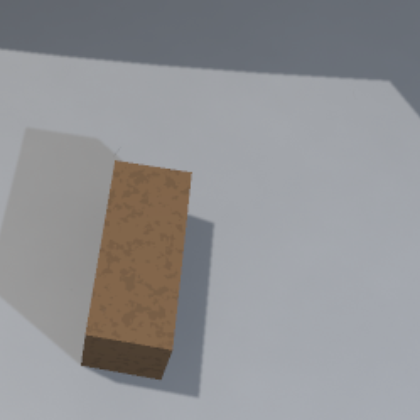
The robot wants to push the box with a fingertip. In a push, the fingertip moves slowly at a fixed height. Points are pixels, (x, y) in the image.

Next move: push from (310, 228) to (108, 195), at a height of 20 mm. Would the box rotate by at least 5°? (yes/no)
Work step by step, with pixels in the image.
In the image, it goes mostly left.
The center of mass is at (137, 267). Projected to the push's height, it's at (138, 261).
The push's line passes above the center of mass.
Pushing left, above the center of mass, turns it counterclockwise.
Answer: yes
